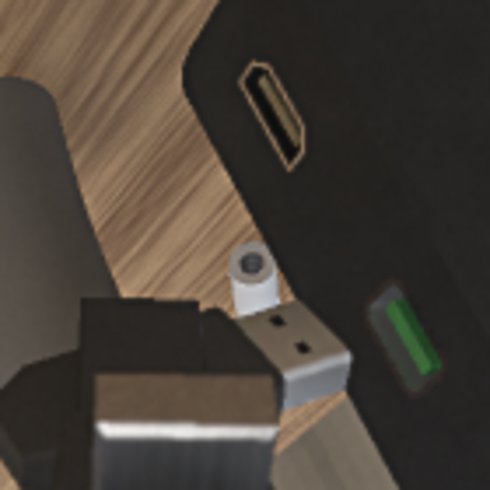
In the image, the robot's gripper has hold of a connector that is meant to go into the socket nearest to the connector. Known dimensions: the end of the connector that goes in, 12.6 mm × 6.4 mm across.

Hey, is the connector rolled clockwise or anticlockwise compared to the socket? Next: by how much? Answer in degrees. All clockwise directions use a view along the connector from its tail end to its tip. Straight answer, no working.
anticlockwise, 21.7°
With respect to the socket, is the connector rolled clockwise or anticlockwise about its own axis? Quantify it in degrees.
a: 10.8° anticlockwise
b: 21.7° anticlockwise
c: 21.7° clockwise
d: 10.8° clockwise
b
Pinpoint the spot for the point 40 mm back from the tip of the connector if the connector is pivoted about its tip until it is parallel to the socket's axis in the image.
[40, 398]
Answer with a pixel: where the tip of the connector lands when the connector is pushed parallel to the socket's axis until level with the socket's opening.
[381, 332]
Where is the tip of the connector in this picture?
[320, 344]
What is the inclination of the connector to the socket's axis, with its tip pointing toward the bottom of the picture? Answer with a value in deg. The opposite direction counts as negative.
-6.3
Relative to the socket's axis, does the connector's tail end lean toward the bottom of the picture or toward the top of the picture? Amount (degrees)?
down, 6.3°
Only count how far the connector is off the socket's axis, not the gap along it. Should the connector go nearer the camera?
Yes
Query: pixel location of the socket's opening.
[403, 338]
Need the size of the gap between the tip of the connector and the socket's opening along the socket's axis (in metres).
0.0103 m
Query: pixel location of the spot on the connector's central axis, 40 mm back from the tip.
[23, 441]
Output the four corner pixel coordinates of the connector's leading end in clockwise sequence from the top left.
[295, 294], [354, 353], [345, 394], [288, 335]
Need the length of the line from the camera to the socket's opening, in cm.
16.9 cm
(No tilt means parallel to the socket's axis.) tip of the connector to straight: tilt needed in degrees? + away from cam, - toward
+10.7°
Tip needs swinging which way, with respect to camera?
Away from the camera.
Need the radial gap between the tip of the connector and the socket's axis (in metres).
0.0038 m
